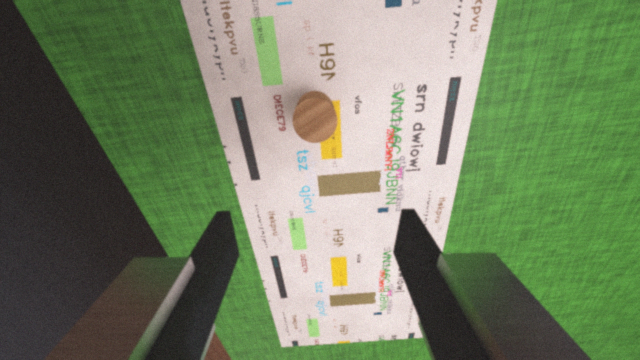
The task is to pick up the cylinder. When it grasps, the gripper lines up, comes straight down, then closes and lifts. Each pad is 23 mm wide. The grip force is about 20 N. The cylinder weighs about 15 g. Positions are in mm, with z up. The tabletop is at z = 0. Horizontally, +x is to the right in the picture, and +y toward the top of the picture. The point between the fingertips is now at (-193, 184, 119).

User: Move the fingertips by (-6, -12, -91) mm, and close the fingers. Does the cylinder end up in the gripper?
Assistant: No.

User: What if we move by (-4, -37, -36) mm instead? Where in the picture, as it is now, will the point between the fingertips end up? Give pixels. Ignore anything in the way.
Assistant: (309, 240)

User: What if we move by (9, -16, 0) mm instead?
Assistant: (338, 261)

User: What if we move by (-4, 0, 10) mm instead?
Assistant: (306, 251)

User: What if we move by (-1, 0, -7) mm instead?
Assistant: (314, 221)
